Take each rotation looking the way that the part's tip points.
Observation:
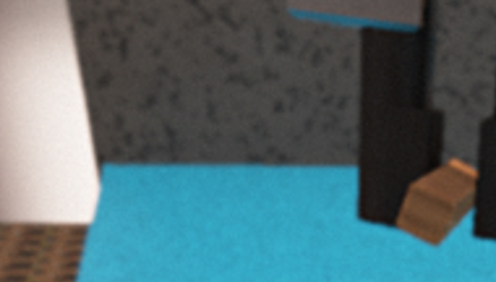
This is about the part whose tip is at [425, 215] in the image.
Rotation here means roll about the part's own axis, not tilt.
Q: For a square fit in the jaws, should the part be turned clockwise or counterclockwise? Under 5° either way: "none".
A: Clockwise
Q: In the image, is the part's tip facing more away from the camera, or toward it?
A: Toward
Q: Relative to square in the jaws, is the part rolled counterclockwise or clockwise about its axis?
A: Counterclockwise
